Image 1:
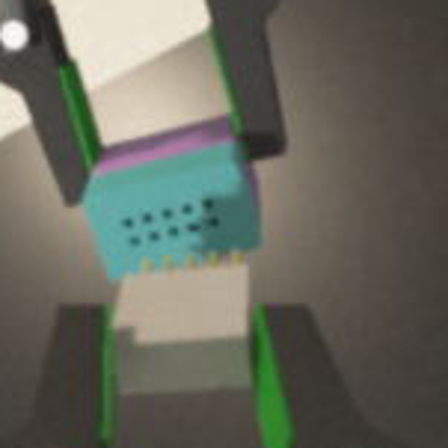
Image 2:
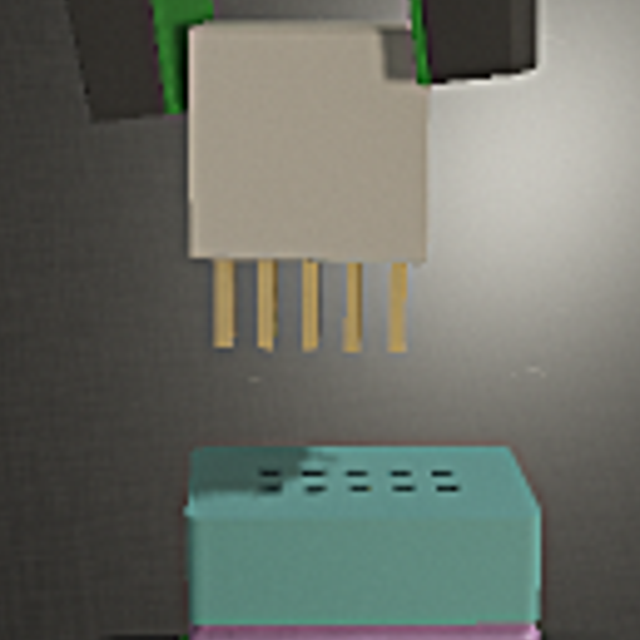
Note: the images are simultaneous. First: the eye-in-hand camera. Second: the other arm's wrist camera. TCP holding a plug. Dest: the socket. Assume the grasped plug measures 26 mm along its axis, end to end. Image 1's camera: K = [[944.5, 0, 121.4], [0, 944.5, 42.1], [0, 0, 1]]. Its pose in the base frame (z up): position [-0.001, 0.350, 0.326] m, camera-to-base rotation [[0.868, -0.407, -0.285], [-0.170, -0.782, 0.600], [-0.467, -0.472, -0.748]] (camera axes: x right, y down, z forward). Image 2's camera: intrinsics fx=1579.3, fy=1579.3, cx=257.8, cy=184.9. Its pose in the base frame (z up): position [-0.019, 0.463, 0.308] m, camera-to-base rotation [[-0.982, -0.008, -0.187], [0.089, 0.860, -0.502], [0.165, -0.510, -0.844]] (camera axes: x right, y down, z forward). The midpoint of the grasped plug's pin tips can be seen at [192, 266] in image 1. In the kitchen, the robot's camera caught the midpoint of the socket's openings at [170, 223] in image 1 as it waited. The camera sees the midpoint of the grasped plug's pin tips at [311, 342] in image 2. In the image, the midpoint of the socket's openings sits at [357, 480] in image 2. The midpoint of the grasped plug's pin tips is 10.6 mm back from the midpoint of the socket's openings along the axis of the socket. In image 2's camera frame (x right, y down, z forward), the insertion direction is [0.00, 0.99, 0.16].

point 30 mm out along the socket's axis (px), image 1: [152, 323]
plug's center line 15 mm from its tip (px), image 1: [186, 320]
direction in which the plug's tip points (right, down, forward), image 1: [0.13, -0.28, 0.95]
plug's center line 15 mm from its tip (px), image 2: [312, 160]
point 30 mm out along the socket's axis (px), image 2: [360, 110]
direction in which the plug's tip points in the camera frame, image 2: [0.00, 0.99, 0.16]
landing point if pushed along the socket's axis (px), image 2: [311, 467]
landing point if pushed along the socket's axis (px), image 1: [196, 234]
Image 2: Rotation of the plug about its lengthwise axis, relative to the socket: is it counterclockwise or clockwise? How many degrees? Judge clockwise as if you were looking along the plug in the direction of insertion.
clockwise, 8°
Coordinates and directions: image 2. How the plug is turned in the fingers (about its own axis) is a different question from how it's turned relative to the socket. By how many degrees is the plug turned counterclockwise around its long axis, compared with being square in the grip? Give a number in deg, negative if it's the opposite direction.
11
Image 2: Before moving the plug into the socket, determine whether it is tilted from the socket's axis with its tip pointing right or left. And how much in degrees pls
0°
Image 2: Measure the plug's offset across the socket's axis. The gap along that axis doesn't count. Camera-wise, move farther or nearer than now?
Nearer
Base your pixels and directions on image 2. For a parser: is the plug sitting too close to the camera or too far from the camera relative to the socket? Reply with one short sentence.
It is too far from the camera.
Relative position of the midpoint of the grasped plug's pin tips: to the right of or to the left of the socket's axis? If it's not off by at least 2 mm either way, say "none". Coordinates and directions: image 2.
left
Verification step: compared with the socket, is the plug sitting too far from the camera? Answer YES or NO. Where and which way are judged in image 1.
YES
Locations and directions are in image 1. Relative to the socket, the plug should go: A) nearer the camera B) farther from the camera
A
